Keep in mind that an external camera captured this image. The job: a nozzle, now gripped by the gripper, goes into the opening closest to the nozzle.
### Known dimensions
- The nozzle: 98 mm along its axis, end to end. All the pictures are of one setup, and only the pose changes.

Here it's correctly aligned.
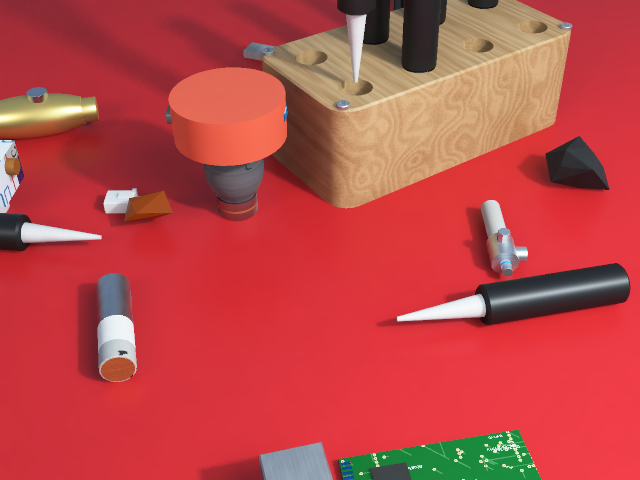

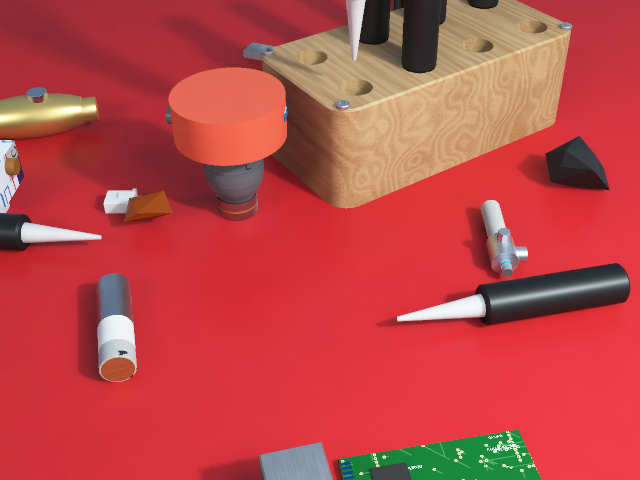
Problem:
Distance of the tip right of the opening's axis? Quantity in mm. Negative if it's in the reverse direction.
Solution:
-0.8
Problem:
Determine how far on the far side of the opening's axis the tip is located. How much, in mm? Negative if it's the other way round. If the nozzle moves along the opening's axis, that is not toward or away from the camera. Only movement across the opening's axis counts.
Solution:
-2.3
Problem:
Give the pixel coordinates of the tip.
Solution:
(354, 59)
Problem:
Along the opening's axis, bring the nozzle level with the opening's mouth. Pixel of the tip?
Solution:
(353, 89)
